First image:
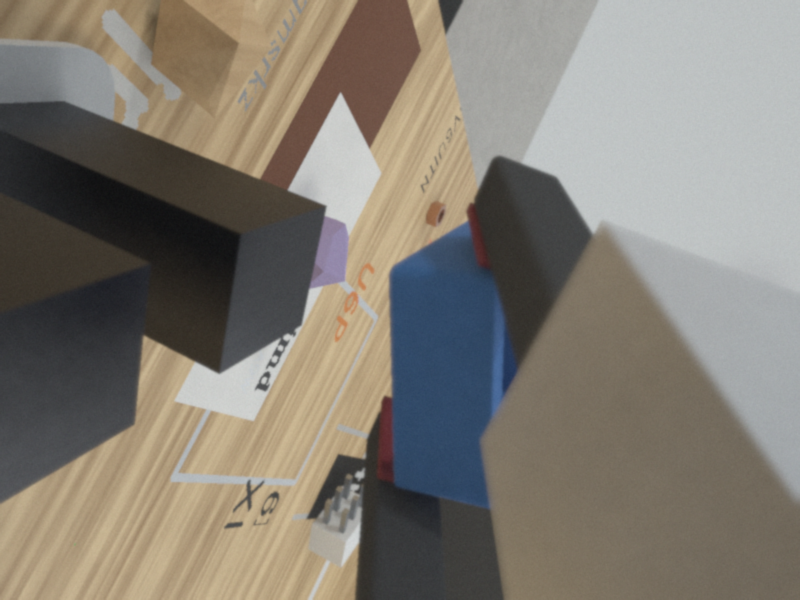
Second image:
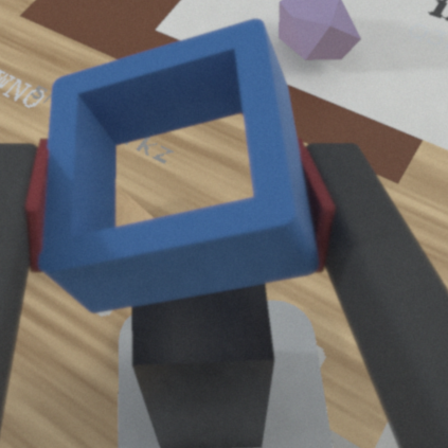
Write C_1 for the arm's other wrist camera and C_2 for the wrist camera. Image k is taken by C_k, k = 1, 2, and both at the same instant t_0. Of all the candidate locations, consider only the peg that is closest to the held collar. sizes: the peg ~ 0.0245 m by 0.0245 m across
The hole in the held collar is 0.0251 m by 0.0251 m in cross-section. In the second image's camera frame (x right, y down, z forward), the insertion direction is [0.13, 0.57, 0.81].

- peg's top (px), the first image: [275, 286]
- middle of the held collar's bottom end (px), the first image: [434, 342]
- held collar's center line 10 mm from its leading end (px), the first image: [494, 351]
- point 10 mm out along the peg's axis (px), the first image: [325, 308]
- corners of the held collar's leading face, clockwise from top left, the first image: [387, 267], [469, 218], [467, 394], [393, 490]
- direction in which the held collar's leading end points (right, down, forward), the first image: [-0.92, -0.11, 0.38]
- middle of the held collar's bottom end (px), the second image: [190, 192]
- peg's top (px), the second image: [198, 296]
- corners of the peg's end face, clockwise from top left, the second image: [131, 239], [259, 232], [275, 359], [131, 365]
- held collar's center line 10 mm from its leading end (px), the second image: [167, 157]
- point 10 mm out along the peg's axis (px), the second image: [196, 272]
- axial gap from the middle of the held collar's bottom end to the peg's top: 28.1 mm
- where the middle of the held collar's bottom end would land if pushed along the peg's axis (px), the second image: [197, 271]
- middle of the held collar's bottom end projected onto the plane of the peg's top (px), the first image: [291, 279]

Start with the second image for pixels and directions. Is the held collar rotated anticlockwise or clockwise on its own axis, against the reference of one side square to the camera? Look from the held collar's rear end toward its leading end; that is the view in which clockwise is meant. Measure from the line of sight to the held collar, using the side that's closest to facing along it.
clockwise

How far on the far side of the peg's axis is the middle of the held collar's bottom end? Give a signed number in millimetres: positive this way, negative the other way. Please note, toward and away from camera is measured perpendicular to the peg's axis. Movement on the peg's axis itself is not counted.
+4.8

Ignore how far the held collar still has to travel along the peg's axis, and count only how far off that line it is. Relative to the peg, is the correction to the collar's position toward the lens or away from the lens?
Toward the lens

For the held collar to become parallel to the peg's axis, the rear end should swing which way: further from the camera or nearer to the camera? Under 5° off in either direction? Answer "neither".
neither
